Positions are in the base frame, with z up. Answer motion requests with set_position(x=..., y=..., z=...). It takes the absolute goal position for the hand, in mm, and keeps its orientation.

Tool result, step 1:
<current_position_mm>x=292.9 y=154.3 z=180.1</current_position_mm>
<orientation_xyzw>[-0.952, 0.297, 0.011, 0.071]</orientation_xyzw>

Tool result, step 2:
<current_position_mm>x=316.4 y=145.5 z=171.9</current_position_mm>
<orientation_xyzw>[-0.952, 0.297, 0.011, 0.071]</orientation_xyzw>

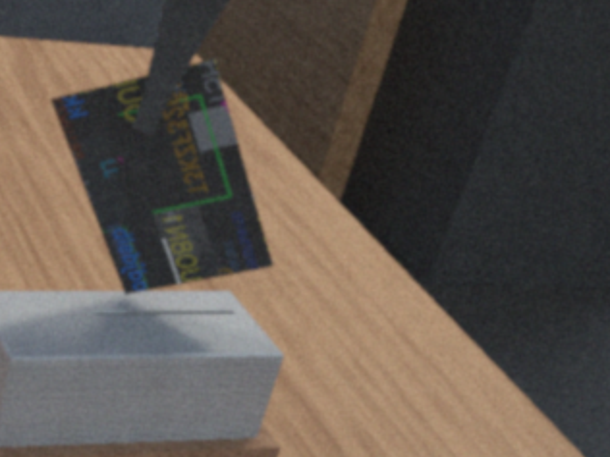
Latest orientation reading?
[-0.952, 0.297, 0.011, 0.071]
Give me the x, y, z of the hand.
x=316.4 y=145.5 z=171.9
